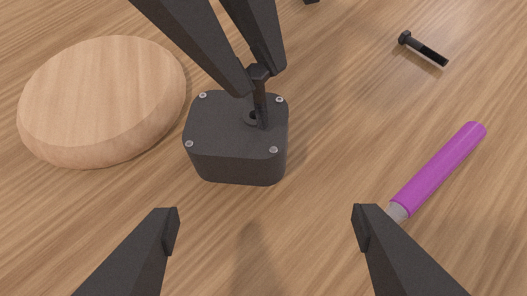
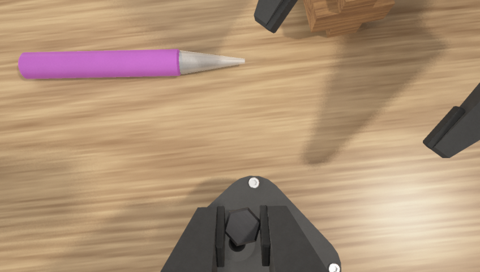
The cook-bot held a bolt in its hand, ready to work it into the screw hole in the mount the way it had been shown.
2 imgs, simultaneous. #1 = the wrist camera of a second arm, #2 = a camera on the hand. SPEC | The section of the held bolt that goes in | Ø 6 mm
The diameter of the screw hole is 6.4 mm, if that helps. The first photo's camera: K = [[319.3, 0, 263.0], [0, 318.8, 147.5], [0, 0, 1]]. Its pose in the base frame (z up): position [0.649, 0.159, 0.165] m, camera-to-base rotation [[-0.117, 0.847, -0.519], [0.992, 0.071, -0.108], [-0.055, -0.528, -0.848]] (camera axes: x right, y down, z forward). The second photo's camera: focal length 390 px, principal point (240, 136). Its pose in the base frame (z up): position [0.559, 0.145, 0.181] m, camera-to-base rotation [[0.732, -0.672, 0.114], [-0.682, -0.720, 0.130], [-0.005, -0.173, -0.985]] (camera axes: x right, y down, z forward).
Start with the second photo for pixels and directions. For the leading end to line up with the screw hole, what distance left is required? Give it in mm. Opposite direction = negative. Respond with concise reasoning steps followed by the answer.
Leading end at (242, 218), screw hole at (237, 242)
Gap along the axis ≈ 1.1 mm
Pushed straight in, it lands at (242, 218)
Its miss has a component of 5.0 px right
Scale that way ≈ 2.72 px/mm
Offset = 5.0 / 2.72 = 1.8 mm
Answer: 1.8
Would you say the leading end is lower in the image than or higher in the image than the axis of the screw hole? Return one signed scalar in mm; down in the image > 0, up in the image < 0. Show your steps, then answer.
Leading end at (242, 218), screw hole at (237, 242)
Gap along the axis ≈ 1.1 mm
Pushed straight in, it lands at (242, 218)
Its miss has a component of 24.4 px up in the image
Scale that way ≈ 2.8 px/mm
Offset = 24.4 / 2.8 = 8.7 mm
Answer: -8.7
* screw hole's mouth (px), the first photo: (254, 114)
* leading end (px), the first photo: (262, 125)
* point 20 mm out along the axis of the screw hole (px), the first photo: (251, 88)
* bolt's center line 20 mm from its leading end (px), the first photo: (259, 98)
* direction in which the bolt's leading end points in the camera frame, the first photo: [0.07, 0.54, 0.84]
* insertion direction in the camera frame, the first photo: [0.05, 0.53, 0.85]
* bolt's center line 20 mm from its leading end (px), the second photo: (242, 222)
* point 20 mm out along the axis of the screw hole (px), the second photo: (236, 249)
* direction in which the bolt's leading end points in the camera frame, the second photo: [0.00, 0.15, 0.99]
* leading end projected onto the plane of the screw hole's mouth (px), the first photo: (262, 126)
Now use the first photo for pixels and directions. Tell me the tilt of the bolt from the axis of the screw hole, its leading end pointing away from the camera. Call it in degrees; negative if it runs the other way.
-1
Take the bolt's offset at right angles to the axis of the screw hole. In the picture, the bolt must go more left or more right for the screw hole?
More left
